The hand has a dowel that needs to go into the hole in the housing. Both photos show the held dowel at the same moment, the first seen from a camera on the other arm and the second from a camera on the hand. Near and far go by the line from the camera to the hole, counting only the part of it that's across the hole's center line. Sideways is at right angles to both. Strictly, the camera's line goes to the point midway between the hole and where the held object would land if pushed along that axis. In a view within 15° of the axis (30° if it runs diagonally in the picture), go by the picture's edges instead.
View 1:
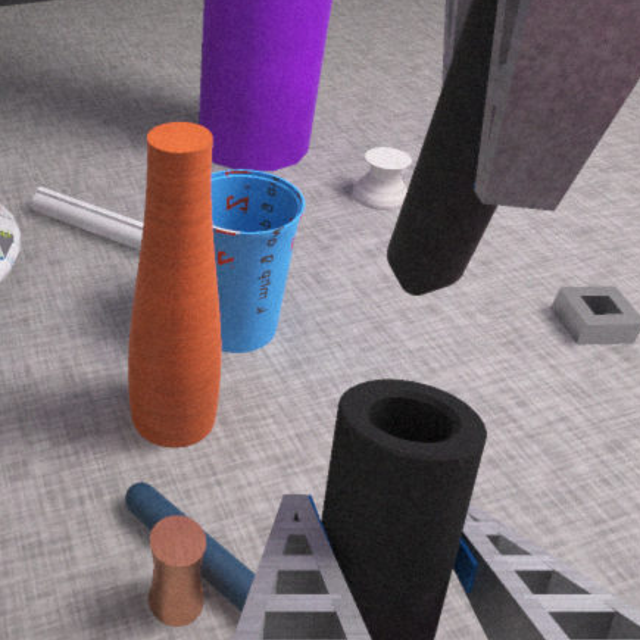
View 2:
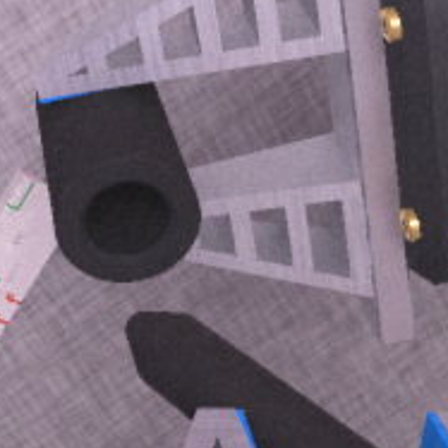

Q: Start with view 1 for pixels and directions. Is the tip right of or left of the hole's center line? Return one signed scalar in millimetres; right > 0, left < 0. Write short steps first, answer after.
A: Tip at (414, 284), hole at (410, 414)
Gap along the axis ≈ 20.8 mm
Pushed straight in, it lands at (392, 406)
Its miss has a component of 19.8 px left
Scale that way ≈ 7.04 px/mm
Offset = 19.8 / 7.04 = 2.8 mm
=> -2.8
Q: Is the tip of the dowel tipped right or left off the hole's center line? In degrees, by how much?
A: Left, 8°
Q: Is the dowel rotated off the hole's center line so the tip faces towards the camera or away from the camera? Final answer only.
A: Away
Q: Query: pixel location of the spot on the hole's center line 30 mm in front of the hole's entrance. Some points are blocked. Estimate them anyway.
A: (448, 227)
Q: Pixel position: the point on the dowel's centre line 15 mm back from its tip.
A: (443, 215)
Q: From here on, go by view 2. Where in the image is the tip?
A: (137, 324)
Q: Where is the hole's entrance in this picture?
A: (127, 222)
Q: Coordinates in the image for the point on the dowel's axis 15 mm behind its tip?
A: (218, 386)
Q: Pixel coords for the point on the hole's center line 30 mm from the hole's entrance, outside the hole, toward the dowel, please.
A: (161, 353)
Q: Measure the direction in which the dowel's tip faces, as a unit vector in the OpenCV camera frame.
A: [-0.51, -0.33, 0.79]
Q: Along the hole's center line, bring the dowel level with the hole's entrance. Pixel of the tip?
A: (116, 238)
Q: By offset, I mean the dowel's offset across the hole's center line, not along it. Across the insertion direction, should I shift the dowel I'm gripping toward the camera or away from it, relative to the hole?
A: I should shift it toward the camera.
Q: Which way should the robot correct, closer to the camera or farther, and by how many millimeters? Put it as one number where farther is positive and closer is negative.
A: -2.1 mm
